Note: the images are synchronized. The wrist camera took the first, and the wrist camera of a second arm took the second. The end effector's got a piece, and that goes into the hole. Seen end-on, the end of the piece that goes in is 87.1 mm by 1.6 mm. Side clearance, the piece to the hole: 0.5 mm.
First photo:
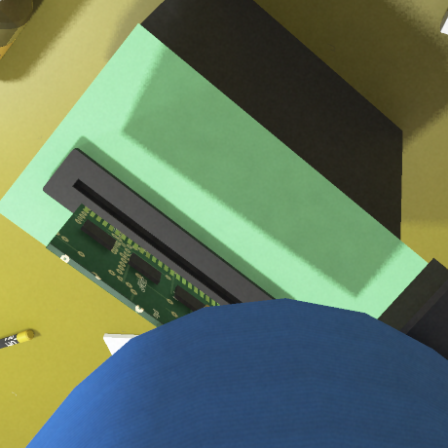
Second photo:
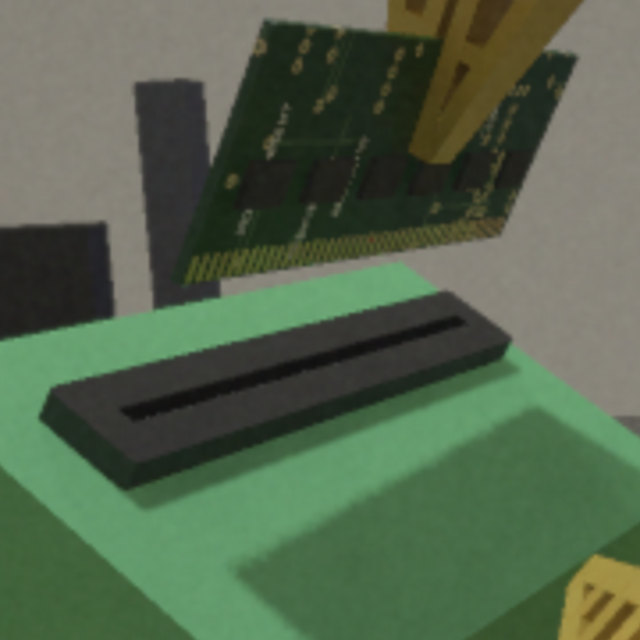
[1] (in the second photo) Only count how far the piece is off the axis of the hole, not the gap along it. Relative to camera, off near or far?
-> Near
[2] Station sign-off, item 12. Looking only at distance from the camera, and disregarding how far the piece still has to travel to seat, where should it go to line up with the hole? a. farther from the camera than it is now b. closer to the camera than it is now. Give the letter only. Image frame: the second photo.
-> a
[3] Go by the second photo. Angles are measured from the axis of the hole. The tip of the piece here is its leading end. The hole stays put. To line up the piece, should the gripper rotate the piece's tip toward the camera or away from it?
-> Rotate the tip 4° away from the camera.
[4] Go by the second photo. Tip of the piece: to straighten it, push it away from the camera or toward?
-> Away
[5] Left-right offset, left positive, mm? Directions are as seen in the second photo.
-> 2 mm
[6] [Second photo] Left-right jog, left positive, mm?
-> -2 mm
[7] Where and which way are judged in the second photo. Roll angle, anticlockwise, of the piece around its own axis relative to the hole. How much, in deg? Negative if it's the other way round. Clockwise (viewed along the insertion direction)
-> 1
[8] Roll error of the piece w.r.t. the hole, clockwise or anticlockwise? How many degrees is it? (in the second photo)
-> Anticlockwise, 1°
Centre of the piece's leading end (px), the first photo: (210, 300)
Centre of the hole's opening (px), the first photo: (193, 271)
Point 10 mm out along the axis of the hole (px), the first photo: (195, 281)
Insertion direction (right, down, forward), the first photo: [-0.09, -0.16, 0.98]
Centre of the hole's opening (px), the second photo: (324, 358)
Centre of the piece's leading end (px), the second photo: (364, 255)
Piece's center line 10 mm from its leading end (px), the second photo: (390, 191)
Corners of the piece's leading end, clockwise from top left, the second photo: (181, 279), (486, 233), (494, 238), (191, 285)
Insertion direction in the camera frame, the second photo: [-0.45, 0.80, 0.41]
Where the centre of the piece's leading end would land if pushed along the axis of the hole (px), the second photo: (310, 363)
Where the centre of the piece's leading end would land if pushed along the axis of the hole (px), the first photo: (203, 278)
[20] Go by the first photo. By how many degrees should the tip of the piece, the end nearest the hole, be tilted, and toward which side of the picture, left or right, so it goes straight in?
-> 6° to the left
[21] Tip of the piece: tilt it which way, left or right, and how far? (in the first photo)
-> 6° to the left
